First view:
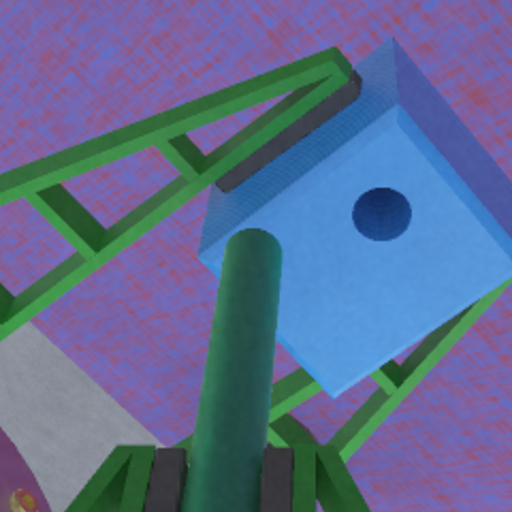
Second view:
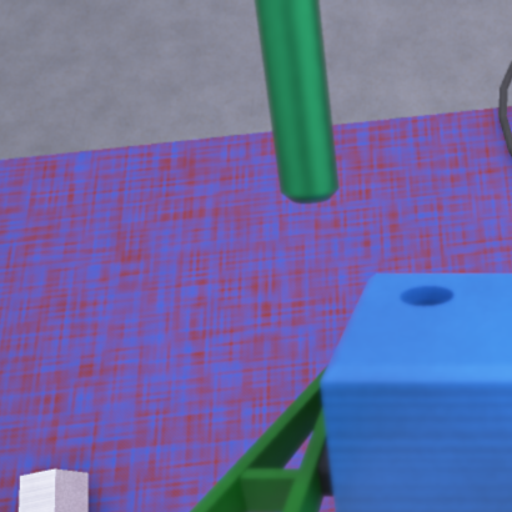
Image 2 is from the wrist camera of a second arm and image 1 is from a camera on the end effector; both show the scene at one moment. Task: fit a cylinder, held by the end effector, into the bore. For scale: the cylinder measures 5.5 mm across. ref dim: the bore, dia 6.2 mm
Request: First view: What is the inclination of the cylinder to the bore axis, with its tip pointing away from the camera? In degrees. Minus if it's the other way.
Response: 1

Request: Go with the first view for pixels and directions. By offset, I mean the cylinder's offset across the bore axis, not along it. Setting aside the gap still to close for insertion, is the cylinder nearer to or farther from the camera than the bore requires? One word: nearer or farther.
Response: nearer

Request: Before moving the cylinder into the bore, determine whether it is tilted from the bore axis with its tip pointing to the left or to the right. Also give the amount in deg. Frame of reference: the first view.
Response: 0 degrees
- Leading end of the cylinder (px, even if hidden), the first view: (254, 250)
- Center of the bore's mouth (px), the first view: (381, 214)
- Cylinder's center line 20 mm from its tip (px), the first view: (241, 354)
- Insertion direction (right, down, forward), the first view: [0.03, -0.53, 0.85]
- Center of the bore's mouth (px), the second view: (426, 295)
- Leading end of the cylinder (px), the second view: (311, 198)
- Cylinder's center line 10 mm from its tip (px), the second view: (298, 93)
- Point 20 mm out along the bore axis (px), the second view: (417, 116)
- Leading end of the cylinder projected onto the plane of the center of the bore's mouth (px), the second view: (324, 324)
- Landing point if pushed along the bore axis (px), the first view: (261, 191)
